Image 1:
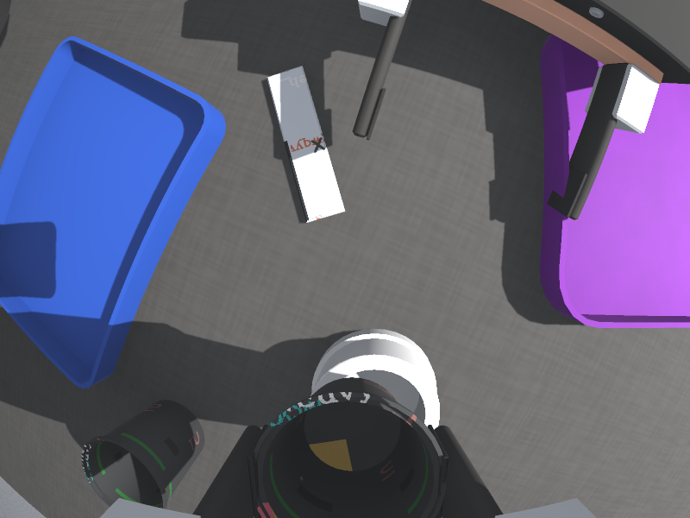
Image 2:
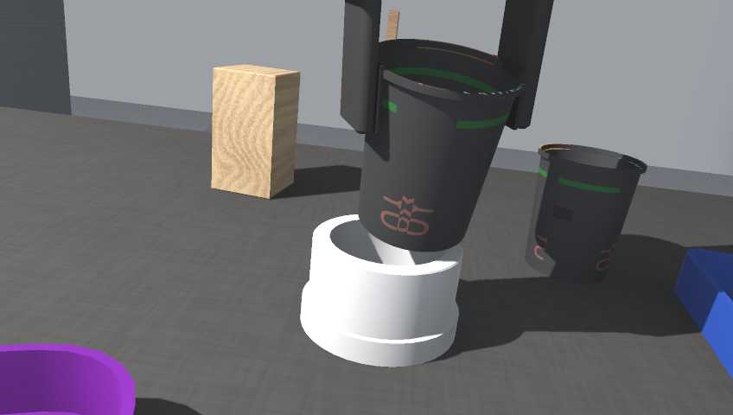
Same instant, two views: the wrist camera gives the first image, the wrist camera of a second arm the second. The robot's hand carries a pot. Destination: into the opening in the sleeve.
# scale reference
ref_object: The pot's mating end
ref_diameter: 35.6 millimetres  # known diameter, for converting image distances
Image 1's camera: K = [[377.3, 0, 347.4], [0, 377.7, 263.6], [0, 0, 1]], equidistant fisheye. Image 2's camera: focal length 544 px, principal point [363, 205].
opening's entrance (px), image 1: [373, 417]
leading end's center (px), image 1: [352, 426]
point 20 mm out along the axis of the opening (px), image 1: [373, 445]
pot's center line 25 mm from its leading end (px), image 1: [350, 449]
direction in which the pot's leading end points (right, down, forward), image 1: [0.03, 0.16, 0.99]
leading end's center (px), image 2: [412, 218]
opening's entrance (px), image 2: [387, 240]
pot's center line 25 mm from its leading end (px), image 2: [427, 149]
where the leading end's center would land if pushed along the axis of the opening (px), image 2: [409, 239]
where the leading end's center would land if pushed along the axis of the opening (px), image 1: [353, 417]

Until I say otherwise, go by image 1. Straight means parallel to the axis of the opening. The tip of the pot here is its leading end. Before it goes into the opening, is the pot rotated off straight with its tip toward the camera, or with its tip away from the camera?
It's rotated with its tip away from the camera.

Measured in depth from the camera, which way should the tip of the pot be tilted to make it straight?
Toward the camera

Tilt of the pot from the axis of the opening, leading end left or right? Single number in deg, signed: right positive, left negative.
-1
